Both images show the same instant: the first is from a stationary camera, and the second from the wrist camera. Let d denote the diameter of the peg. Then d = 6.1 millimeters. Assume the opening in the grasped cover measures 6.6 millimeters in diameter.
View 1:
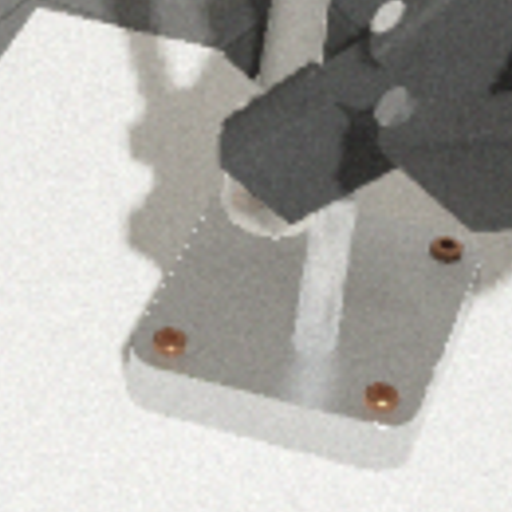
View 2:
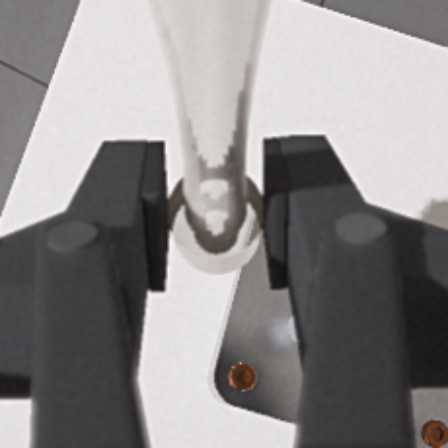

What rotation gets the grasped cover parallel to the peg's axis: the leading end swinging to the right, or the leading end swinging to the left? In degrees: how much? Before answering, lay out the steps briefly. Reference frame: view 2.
Leading end at x=216, y=232
50 mm back along its center line: x=212, y=106
If it were straight, that would be at x=297, y=107
The difference has a component of 83.1 px to the left
At about 11.79 px/mm, that's 83.1 / 11.79 = 7.0 mm
Its back end leans asin(7.0 / 50) = 8° that way, so its leading end points to the right
Answer: 8 degrees left
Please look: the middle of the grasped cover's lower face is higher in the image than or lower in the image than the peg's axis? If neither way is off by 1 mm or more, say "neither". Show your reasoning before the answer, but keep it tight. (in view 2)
Leading end at x=216, y=232, peg at x=342, y=312
Gap along the axis ≈ 11.9 mm
Pushed straight on, it lands at x=206, y=248
Its miss has a component of 61.6 px toward the top of the picture
Scale that way ≈ 6.23 px/mm
Offset = 61.6 / 6.23 = 9.9 mm
Answer: Higher
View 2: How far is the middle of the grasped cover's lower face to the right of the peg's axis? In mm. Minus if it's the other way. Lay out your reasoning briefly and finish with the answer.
Leading end at x=216, y=232, peg at x=342, y=312
Gap along the axis ≈ 11.9 mm
Pushed straight on, it lands at x=206, y=248
Its miss has a component of 135.1 px to the left
Scale that way ≈ 6.15 px/mm
Offset = 135.1 / 6.15 = 22.0 mm
Answer: -22.0
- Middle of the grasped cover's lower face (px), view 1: x=271, y=204
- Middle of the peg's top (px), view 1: x=337, y=190
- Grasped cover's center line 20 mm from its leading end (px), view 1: x=288, y=84
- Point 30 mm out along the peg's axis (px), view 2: x=413, y=285
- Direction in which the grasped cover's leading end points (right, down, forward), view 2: [0.01, 0.26, 0.97]
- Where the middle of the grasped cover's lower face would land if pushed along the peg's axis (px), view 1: x=261, y=279
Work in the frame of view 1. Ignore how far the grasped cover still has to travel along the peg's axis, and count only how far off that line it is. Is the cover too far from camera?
No
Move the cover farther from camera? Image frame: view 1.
Yes
